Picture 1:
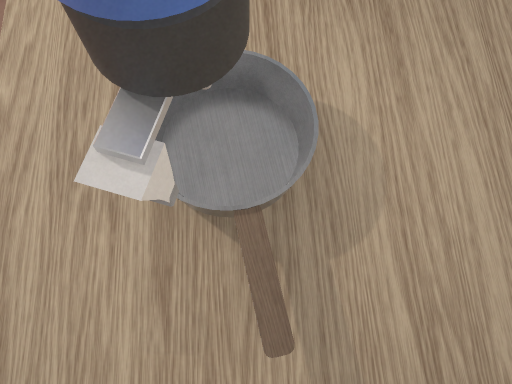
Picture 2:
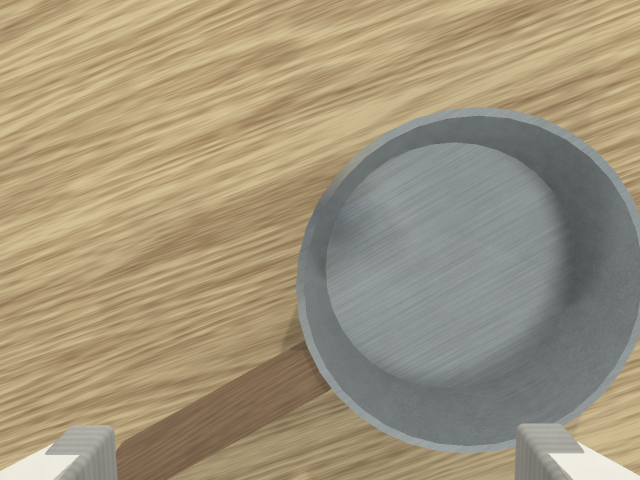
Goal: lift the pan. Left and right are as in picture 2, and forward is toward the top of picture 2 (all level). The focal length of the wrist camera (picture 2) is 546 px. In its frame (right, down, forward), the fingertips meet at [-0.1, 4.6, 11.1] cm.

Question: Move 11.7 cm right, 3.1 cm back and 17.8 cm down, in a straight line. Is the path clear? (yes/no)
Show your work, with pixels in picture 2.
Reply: Path of the gripper's tip: [314, 464] to [542, 338]
Height above the table: 17.1 cm to -0.7 cm
After 15.1 cm, a finger hits the pan at [627, 339].
Answer: no

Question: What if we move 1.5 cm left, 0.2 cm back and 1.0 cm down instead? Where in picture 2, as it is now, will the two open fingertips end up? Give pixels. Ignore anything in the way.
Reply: [67, 449] and [428, 448]

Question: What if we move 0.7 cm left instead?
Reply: [83, 464] and [479, 463]

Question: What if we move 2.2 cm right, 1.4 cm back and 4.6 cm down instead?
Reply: [255, 425] and [534, 424]

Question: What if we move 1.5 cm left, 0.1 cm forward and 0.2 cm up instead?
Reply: [38, 467] and [441, 466]

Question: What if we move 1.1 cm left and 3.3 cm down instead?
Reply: [122, 397] and [429, 396]
